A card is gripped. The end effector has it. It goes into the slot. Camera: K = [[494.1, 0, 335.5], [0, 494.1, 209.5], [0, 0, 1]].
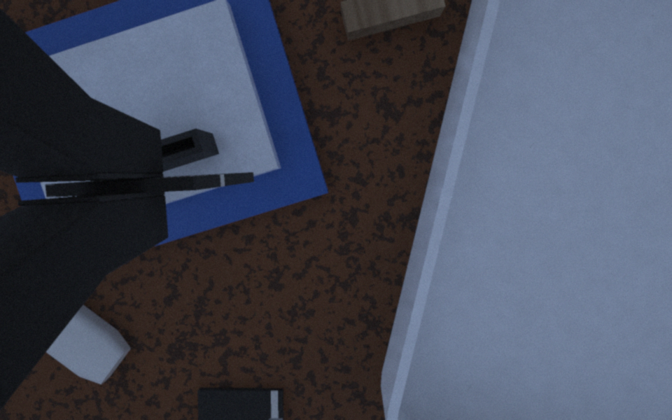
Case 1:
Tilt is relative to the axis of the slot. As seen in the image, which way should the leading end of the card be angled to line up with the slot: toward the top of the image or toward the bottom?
bottom

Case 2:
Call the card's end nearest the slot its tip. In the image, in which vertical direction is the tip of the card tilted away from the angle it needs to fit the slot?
Up

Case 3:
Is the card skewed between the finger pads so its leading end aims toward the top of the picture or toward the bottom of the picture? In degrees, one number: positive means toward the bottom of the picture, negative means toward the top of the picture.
-1

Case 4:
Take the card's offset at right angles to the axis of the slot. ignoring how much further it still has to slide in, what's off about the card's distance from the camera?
it's too close

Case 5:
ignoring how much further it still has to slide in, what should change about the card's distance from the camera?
make it farther

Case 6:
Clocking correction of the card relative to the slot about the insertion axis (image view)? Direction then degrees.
CCW 14 deg

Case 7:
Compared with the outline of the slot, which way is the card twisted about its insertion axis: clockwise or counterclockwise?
It's twisted clockwise.

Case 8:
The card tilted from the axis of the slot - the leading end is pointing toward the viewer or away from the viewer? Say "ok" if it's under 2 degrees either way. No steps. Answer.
Toward

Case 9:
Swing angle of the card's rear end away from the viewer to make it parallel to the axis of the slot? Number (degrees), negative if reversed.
-5

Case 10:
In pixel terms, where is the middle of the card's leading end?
(199, 179)

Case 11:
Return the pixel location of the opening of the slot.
(143, 157)

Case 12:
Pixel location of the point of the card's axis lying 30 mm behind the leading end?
(125, 186)

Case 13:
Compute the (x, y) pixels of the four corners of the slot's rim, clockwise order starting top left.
(92, 168), (191, 136), (195, 147), (95, 178)

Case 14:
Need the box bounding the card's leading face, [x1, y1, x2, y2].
[146, 172, 254, 187]

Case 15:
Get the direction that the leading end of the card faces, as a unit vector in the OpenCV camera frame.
[0.11, -0.10, 0.99]

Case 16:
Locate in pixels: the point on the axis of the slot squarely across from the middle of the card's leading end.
(129, 156)

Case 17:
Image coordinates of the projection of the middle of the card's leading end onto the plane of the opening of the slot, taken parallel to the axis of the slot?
(209, 179)

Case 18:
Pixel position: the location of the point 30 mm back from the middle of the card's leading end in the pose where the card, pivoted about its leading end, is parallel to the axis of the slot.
(140, 181)
